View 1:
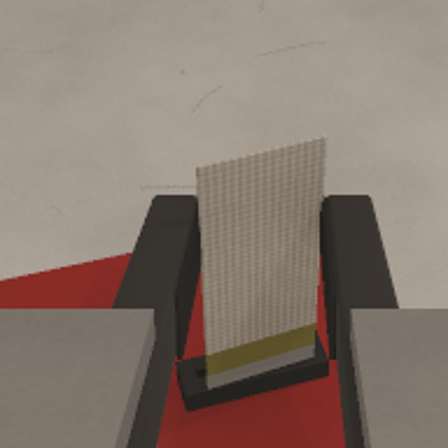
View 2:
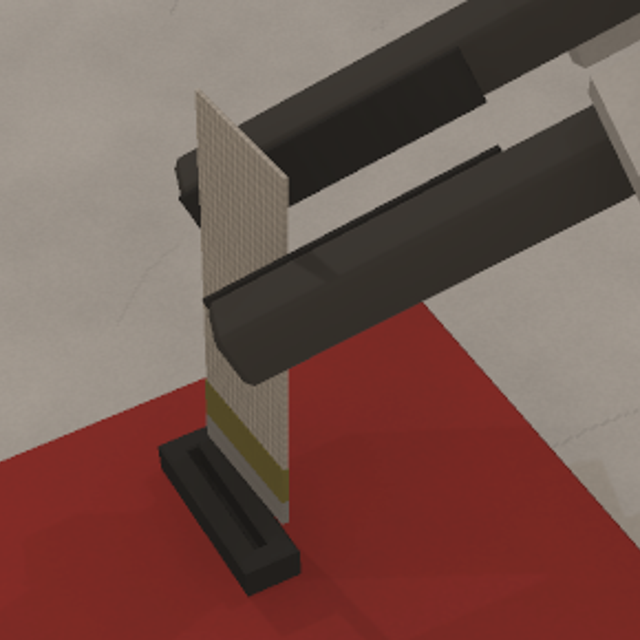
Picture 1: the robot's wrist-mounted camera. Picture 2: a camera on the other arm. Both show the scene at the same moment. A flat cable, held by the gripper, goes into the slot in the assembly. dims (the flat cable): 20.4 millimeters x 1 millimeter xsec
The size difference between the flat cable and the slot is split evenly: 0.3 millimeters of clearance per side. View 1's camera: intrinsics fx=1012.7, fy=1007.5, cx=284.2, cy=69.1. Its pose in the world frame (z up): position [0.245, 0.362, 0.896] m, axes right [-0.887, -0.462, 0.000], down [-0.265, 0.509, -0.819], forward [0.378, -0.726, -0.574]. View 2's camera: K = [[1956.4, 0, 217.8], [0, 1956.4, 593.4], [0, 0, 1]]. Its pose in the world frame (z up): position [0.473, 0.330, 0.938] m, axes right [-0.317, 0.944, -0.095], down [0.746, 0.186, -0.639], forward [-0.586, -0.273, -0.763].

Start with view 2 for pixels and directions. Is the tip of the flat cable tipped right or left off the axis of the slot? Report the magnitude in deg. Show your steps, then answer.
Tip at (247, 476)
50 mm back along its center line: (241, 172)
If it were straight, that would be at (211, 182)
The difference has a component of 31.2 px right
At about 8.59 px/mm, that's 31.2 / 8.59 = 3.6 mm
Its top leans asin(3.6 / 50) = 4° that way, so its tip points left
=> 4° left
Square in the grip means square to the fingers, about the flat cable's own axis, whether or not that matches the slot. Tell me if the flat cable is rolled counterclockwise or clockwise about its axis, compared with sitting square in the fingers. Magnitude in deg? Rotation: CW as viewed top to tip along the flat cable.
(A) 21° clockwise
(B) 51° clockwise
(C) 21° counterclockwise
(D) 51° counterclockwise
C
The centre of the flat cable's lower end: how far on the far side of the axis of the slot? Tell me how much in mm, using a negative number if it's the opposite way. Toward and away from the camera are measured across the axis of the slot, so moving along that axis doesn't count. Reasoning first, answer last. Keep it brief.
View 2: tip at (247, 476), slot at (226, 495)
View 1: tip at (261, 370), slot at (252, 359)
Let g be the gap along the axis, d the offset away from view 2's camera, and s the offset to the right in view 2
s ≈ 3.1 mm
In view 2 it looks 2.1 mm out along the axis: 0.68 g + 0.73 d - 0.01 s = 2.1
In view 1 it looks 1.5 mm across the axis (right is positive): 0.99 d - 0.12 s = 1.5
Solving: g = 1.1 mm, d = 1.9 mm
=> 1.9
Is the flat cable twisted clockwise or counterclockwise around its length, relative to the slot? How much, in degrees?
4° counterclockwise
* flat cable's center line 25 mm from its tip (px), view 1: (261, 283)
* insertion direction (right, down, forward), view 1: [0.00, 0.82, 0.57]
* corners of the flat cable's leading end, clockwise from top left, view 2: (207, 433), (213, 431), (288, 521), (282, 524)
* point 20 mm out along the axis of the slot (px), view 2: (211, 389)
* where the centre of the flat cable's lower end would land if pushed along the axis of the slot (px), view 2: (247, 482)
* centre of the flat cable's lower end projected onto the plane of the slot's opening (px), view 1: (261, 374)
